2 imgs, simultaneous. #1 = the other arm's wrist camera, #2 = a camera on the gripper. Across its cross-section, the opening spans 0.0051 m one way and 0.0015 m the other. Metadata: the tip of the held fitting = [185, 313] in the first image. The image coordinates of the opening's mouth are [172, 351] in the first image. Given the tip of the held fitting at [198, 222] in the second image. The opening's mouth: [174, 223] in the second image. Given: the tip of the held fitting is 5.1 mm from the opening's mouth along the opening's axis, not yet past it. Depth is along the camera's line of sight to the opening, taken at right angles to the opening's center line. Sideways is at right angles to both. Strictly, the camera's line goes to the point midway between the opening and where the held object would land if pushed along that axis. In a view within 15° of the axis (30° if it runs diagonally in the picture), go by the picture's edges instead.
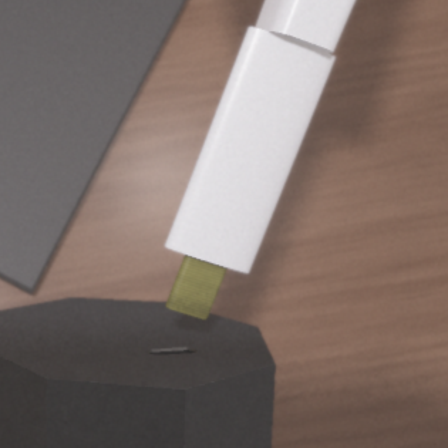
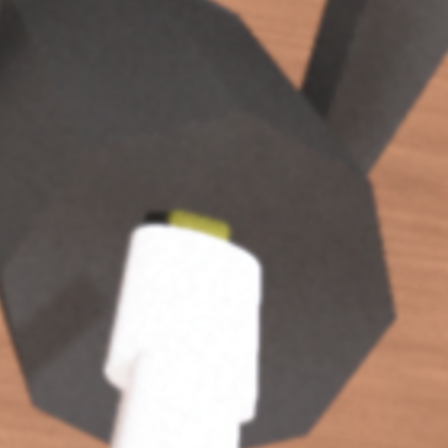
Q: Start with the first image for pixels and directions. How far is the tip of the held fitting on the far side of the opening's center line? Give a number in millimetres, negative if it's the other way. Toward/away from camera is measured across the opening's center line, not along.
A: -2.5
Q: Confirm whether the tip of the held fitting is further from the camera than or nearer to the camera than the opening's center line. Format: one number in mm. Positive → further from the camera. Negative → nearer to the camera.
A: -2.5
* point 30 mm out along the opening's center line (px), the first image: [181, 73]
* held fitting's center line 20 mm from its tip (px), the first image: [257, 131]
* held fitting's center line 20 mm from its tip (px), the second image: [185, 330]
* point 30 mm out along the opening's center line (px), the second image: [291, 434]
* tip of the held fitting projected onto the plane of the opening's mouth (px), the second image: [181, 193]
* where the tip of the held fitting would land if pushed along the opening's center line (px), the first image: [184, 359]
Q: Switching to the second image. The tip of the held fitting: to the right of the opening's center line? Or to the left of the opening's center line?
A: right
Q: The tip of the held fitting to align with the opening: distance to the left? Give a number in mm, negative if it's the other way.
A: 1.7
